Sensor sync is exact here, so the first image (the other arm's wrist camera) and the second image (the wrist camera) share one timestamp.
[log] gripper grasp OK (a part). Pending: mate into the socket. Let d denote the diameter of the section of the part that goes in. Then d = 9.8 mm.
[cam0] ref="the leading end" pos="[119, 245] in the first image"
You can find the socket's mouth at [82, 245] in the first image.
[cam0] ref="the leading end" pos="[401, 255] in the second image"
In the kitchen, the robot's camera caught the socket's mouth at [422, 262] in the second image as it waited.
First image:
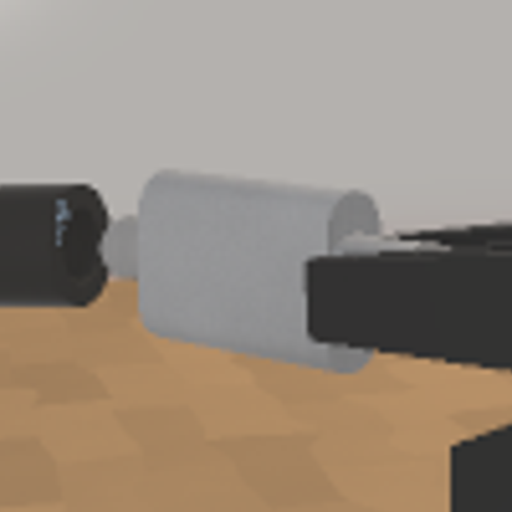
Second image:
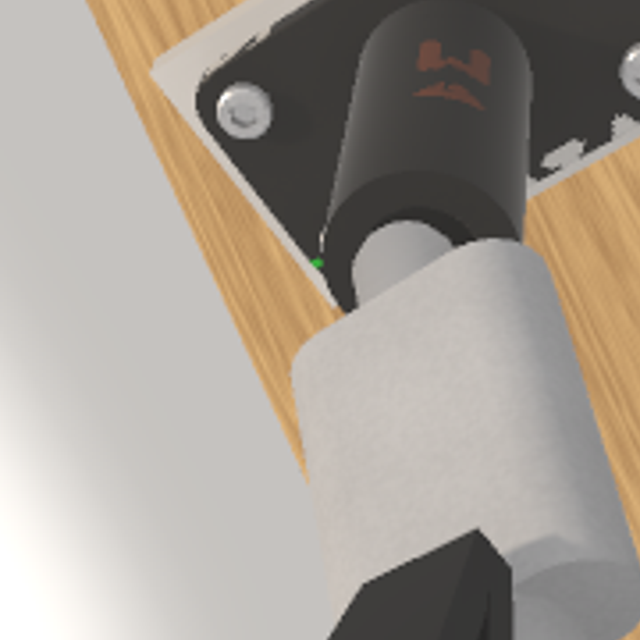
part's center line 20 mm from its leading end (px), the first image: [212, 260]
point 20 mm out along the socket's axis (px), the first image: [196, 244]
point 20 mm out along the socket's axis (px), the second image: [407, 376]
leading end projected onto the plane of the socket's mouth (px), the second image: [405, 231]
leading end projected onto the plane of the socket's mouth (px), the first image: [94, 245]

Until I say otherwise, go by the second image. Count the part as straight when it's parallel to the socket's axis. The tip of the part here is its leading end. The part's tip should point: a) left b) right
b

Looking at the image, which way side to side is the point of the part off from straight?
Left

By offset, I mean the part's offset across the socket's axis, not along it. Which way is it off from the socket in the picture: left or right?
Left

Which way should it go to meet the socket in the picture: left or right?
Right

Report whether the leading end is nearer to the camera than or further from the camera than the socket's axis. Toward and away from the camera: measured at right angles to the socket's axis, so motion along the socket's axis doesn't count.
nearer

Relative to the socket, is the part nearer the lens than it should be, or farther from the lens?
Nearer

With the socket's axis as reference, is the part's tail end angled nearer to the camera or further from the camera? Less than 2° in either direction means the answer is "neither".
further

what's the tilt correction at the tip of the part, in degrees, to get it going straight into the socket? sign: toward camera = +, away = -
-10°

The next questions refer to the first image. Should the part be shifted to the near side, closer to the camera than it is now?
Yes
